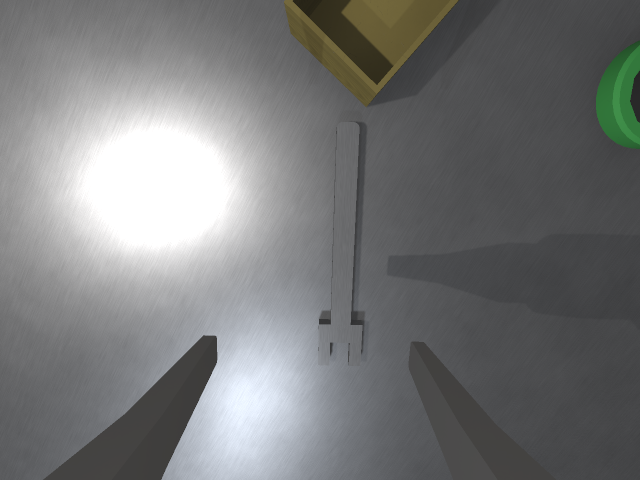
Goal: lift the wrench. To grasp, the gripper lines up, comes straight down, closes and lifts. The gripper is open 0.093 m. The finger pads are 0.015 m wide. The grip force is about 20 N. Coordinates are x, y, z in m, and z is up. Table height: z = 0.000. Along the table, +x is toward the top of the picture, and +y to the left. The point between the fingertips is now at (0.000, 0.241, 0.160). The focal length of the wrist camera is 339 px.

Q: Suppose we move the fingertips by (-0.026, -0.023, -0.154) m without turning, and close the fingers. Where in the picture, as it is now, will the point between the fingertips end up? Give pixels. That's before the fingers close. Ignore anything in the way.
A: (341, 288)

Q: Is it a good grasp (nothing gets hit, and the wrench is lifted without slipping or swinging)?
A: Yes.
